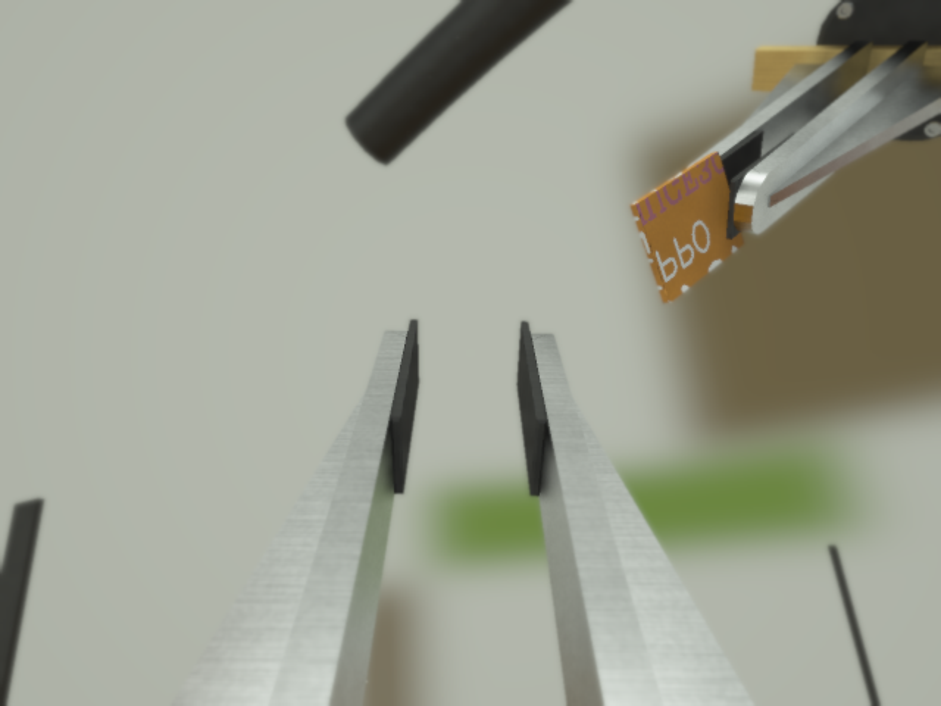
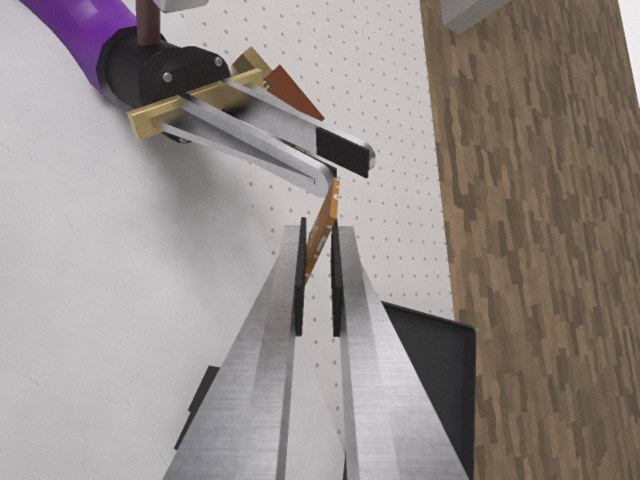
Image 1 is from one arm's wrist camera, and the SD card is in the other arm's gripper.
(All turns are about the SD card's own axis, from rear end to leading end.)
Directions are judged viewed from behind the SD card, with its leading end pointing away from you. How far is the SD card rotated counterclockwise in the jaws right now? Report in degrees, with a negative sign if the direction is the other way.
-21
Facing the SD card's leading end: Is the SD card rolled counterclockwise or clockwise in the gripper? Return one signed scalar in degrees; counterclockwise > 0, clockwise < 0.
+21
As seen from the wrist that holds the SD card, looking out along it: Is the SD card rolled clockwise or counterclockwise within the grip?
Clockwise
